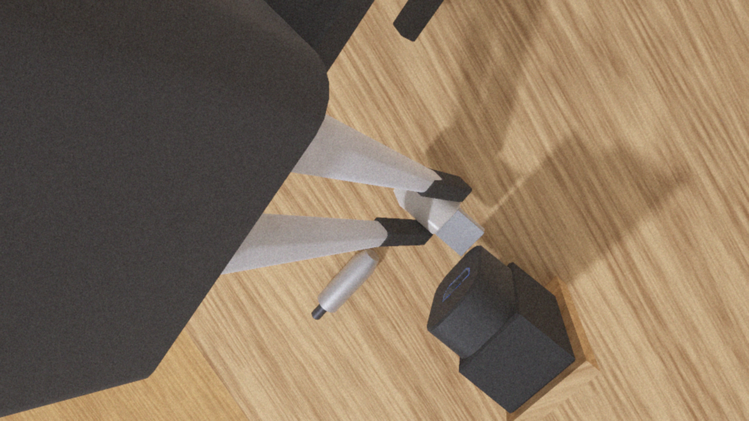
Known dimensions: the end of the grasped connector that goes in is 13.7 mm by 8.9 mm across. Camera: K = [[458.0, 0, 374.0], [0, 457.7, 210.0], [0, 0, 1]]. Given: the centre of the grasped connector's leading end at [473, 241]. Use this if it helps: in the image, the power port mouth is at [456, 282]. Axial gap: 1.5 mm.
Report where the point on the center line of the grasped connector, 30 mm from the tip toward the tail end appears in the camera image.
[417, 193]
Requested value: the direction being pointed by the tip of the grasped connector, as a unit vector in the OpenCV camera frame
[0.75, 0.66, -0.05]
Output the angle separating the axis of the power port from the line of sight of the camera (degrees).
77.4 degrees
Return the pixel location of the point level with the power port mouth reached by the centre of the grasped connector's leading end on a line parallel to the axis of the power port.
[476, 243]
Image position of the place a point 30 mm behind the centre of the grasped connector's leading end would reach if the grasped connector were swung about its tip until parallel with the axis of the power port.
[416, 195]
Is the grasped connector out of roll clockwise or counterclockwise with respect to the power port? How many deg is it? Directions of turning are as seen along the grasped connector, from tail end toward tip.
0.0 degrees
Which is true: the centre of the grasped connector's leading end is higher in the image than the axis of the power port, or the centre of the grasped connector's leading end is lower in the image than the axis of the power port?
Higher
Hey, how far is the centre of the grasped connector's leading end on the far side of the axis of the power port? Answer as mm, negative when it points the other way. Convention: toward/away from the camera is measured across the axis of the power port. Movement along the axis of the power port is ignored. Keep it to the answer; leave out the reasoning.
+17.4
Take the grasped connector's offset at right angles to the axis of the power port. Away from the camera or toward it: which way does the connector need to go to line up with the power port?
toward
